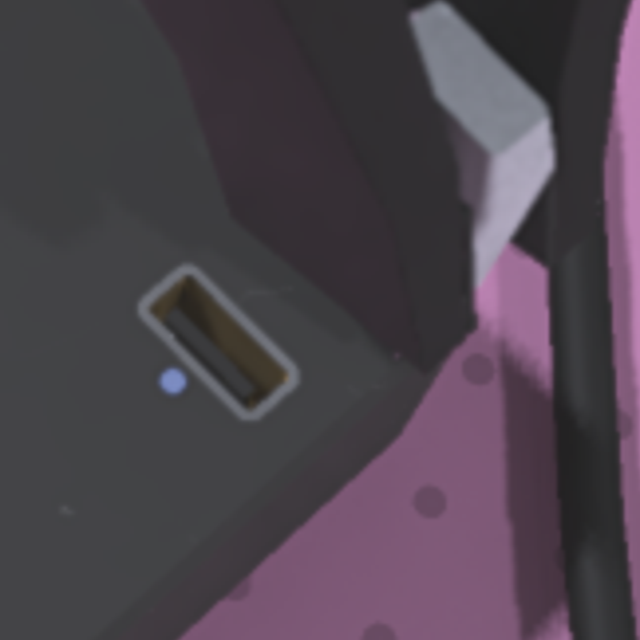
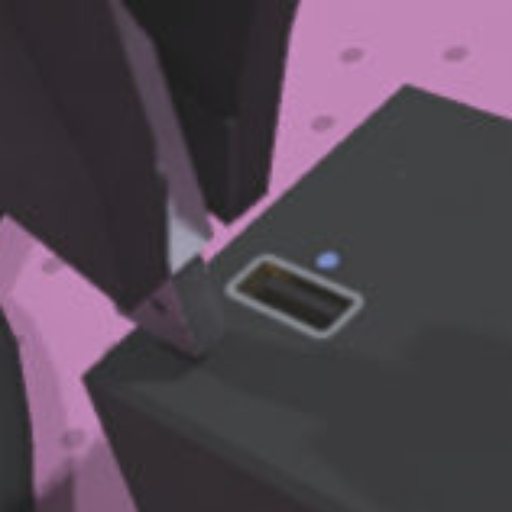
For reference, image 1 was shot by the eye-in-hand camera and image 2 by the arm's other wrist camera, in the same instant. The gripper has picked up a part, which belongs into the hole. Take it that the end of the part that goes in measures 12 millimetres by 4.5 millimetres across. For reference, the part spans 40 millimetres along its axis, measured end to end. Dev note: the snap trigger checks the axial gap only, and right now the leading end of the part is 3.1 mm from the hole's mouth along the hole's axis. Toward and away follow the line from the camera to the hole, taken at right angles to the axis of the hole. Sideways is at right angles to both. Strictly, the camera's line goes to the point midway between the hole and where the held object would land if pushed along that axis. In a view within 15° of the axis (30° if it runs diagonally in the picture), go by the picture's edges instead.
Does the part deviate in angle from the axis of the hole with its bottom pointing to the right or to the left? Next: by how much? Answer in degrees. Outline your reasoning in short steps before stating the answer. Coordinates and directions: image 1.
Bottom at [363, 294]
30 mm back along its center line: [436, 144]
If it were straight, that would be at [435, 144]
The difference has a component of 0.3 px to the right
At about 14.12 px/mm, that's 0.3 / 14.12 = 0.0 mm
Its back end leans asin(0.0 / 30) = 0° that way
Answer: 0°
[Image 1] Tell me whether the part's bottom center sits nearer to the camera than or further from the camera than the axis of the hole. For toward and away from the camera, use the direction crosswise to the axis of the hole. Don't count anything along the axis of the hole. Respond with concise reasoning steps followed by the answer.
Image 1: bottom at [363, 294], hole at [218, 342]
Image 2: bottom at [171, 322], hole at [293, 295]
Let g be the gap along the axis, d the offset away from image 1's camera, and s the offset to the right in image 1
s ≈ 9.7 mm
In image 1 it looks 7.5 mm out along the axis: 0.35 g + 0.93 d - 0.07 s = 7.5
In image 2 it looks 0.8 mm out along the axis: 0.74 g - 0.6 d + 0.32 s = 0.8
Solving: g = 3.1 mm, d = 7.6 mm
Answer: Further
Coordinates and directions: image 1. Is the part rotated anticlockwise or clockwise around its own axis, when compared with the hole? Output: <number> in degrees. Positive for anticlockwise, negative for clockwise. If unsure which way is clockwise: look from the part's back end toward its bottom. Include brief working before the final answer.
Across its bottom, its midline runs from [315, 243] to [412, 346]
Matched to the hole, that would run from [313, 244] to [414, 345]
So it's rolled about 2° clockwise
Answer: -2
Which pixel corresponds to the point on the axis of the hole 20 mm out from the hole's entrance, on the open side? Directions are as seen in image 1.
[247, 253]
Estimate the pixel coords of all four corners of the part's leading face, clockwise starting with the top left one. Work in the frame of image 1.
[295, 259], [334, 227], [431, 330], [393, 362]
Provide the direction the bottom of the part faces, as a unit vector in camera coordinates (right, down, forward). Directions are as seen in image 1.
[-0.15, 0.28, 0.95]
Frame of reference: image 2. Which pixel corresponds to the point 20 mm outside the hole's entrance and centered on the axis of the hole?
[248, 143]
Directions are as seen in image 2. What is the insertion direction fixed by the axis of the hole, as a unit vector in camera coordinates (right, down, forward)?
[0.30, 0.67, 0.68]
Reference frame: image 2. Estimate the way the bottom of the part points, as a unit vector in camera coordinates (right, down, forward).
[0.30, 0.67, 0.68]
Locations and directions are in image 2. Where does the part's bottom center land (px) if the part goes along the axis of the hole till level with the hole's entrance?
[179, 344]
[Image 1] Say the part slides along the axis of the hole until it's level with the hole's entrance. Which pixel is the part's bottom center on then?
[357, 307]
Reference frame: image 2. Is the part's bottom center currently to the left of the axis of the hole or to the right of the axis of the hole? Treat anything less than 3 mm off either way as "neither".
Left
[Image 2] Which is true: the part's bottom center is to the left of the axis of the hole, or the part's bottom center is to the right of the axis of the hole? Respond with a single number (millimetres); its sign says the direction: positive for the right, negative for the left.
-12.3
